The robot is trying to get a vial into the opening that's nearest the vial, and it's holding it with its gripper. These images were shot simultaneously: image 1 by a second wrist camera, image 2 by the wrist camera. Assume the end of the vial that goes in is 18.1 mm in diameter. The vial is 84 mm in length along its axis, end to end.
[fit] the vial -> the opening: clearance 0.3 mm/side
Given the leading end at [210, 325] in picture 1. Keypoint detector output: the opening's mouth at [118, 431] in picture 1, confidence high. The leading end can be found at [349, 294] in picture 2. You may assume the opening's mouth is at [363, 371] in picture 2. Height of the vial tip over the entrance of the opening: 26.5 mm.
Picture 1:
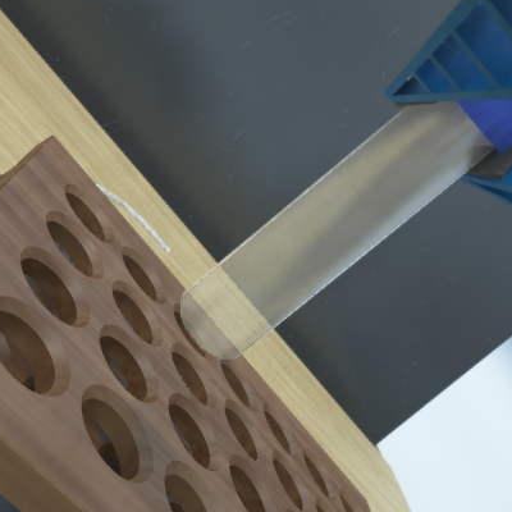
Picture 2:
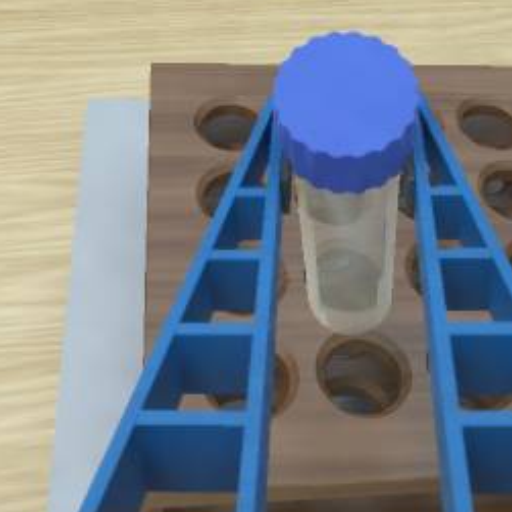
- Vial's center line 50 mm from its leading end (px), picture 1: [387, 179]
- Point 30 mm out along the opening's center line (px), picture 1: [242, 341]
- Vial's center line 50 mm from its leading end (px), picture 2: [347, 190]
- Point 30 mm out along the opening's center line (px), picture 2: [383, 292]
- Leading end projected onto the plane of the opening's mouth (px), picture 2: [334, 362]
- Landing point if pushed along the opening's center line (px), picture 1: [99, 404]

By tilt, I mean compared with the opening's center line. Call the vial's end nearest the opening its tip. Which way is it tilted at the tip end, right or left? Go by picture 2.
right

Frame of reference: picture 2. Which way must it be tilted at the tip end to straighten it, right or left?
left

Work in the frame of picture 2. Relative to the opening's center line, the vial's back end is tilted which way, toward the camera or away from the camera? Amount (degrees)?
Toward, 16 degrees

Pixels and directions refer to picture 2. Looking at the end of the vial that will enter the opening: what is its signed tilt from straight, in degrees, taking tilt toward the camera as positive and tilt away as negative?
-16°

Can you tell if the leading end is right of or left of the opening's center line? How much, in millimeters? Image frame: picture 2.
Left, 7 mm
